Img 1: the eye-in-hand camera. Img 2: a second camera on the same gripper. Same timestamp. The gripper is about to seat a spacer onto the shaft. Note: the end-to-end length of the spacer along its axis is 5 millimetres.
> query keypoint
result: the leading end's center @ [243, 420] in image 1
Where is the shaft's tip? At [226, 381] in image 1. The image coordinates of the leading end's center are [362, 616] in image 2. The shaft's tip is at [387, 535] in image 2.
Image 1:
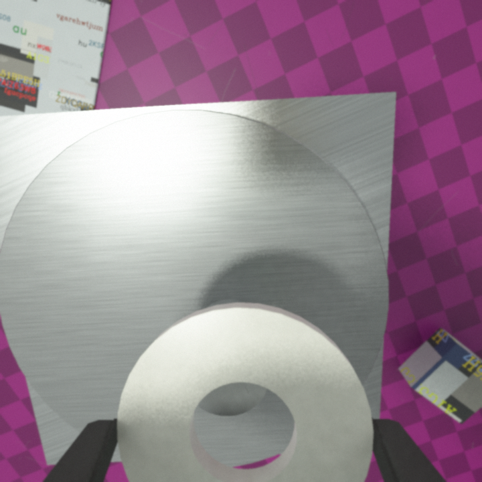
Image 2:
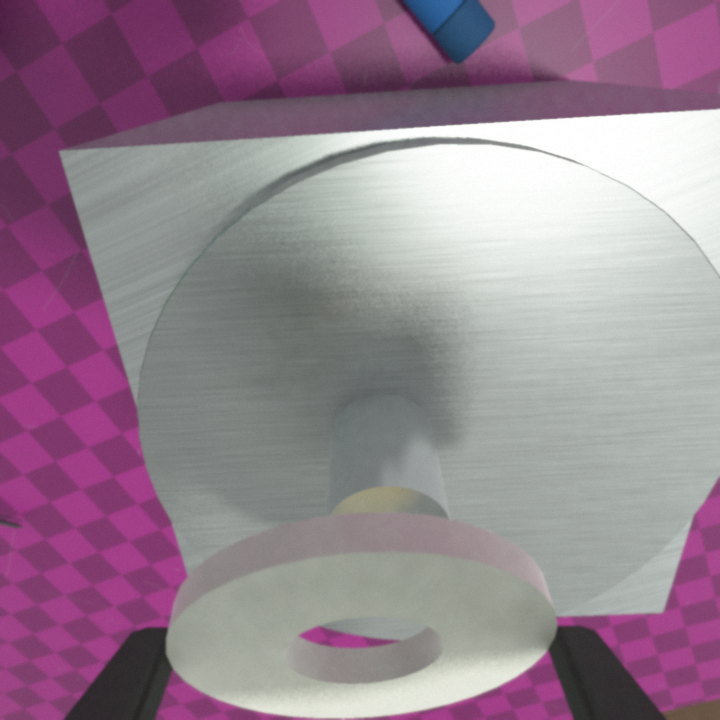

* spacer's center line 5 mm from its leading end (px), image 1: [242, 434]
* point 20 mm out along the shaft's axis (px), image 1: [222, 442]
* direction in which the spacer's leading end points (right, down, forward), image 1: [0.06, -0.06, 1.00]
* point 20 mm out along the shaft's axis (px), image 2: [394, 645]
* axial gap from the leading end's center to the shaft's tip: 14.9 mm
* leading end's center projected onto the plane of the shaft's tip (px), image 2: [361, 538]
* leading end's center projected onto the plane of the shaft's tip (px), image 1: [243, 378]
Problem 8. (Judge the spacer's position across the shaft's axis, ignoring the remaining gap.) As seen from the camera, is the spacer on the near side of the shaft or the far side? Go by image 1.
near
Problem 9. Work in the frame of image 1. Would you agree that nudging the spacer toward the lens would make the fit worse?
Yes
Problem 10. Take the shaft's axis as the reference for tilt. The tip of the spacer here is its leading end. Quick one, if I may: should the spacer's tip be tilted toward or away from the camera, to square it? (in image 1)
Toward
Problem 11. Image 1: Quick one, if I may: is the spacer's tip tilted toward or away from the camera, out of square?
Away
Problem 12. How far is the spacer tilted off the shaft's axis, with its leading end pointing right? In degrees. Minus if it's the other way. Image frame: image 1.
3.4
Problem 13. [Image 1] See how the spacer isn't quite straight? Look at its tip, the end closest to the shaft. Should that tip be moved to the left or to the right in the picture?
Left
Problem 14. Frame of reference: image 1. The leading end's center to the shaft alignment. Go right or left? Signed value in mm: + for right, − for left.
-4.4
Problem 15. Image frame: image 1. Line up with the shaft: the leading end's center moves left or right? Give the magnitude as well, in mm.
left, 4.4 mm
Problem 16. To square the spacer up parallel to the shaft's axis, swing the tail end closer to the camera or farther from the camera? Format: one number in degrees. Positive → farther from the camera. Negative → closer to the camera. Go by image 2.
-12.0
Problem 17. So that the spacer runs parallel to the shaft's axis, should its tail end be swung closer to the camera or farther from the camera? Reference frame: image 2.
closer
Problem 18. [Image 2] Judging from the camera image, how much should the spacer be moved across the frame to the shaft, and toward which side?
4.5 mm toward the right
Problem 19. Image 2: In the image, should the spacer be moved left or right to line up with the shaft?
Right
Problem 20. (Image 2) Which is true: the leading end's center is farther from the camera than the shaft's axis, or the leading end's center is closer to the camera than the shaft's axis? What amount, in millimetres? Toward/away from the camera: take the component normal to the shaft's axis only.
farther, 0.7 mm
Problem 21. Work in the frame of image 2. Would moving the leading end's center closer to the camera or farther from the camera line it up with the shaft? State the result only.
closer
